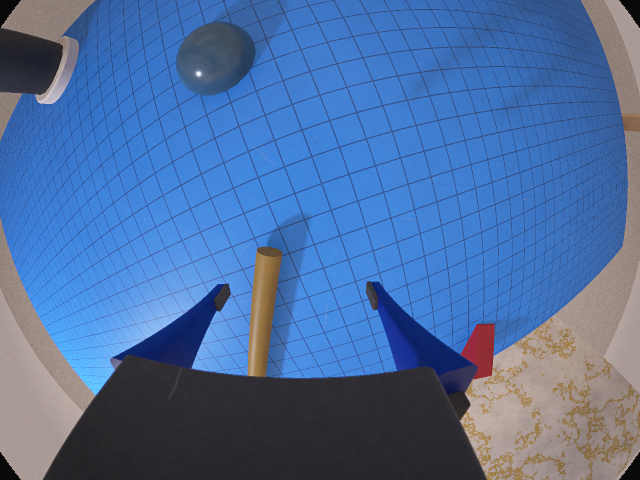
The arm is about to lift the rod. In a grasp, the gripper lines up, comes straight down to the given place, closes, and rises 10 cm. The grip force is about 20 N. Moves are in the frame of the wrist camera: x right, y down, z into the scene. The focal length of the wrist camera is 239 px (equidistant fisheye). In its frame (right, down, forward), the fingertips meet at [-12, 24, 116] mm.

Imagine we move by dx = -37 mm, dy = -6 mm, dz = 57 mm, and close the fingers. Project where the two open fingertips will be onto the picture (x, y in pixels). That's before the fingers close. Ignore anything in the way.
[212, 264] and [300, 264]

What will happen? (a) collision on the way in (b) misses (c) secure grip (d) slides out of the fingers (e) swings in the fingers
d

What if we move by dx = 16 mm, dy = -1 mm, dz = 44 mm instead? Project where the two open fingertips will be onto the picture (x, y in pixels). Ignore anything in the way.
[275, 275] and [376, 272]

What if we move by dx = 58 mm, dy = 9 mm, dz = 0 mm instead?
[343, 308] and [462, 297]

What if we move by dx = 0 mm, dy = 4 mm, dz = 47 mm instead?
[254, 281] and [352, 279]

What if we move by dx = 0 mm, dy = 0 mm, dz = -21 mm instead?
[213, 297] and [375, 296]
